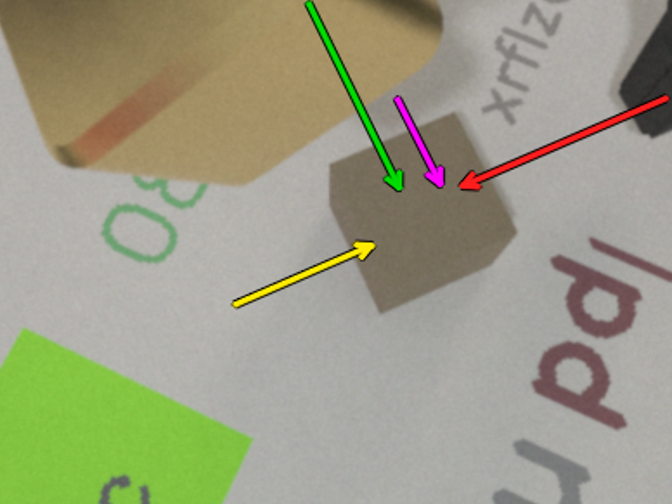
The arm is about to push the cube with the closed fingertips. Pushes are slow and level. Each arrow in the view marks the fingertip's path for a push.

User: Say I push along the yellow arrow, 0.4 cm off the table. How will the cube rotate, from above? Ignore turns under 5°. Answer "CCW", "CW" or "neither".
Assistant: neither
